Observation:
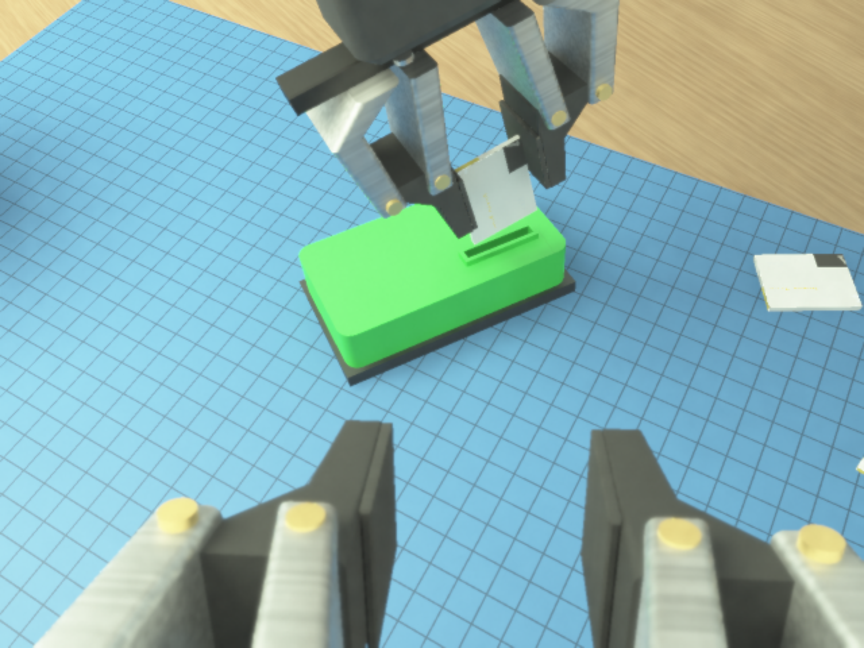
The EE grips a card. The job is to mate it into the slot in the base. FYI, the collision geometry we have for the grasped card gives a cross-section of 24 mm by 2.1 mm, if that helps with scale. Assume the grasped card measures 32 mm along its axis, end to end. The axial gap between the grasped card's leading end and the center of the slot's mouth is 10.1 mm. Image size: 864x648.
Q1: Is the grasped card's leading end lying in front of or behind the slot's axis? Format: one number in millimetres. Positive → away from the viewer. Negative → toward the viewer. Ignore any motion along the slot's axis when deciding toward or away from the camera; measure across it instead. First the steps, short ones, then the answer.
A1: Leading end at (504, 225), slot at (498, 241)
Gap along the axis ≈ 10.1 mm
Pushed straight in, it lands at (505, 247)
Its miss has a component of 6.1 px toward the viewer
Scale that way ≈ 2.06 px/mm
Offset = 6.1 / 2.06 = 3.0 mm
So: -3.0
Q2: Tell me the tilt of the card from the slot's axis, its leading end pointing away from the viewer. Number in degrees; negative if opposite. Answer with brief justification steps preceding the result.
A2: If it were straight, the card would be seen about 47° from end-on
It's seen about 44° from end-on
Its back end leans 47 - 44 = 3° toward the viewer, so its leading end points away from the viewer
So: 3
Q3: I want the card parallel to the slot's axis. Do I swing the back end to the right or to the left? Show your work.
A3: Leading end at (504, 225)
30 mm back along its center line: (486, 159)
If it were straight, that would be at (503, 153)
The difference has a component of 17.7 px to the left
At about 3.32 px/mm, that's 17.7 / 3.32 = 5.3 mm
Its back end leans asin(5.3 / 30) = 10° that way, so its leading end points to the right
So: Right
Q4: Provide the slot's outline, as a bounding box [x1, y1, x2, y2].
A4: [463, 225, 533, 258]
